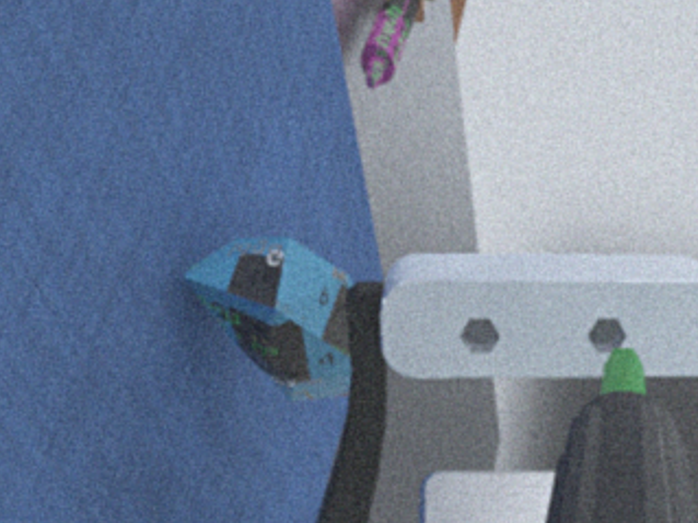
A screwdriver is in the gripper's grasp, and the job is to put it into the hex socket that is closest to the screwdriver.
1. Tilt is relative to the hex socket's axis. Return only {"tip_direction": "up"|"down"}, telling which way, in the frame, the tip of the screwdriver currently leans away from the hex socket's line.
{"tip_direction": "down"}
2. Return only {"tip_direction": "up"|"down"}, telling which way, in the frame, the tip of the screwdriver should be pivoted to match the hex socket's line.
{"tip_direction": "up"}
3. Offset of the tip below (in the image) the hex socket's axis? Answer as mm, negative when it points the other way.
1.9
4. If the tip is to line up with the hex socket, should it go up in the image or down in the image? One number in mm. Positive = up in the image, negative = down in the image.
1.9
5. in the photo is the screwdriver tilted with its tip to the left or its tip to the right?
right
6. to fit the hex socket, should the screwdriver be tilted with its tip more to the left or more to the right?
left
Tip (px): (623, 365)
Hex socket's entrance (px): (607, 335)
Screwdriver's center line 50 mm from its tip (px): (622, 444)
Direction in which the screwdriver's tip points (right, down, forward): [0.01, -0.25, 0.97]
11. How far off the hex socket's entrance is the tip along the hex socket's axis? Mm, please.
Hard to tell from nearly end-on: about 9 to 31 mm. A side view would help.
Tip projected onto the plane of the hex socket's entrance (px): (613, 347)
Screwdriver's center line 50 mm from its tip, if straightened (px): (679, 466)
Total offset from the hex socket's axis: 2.2 mm
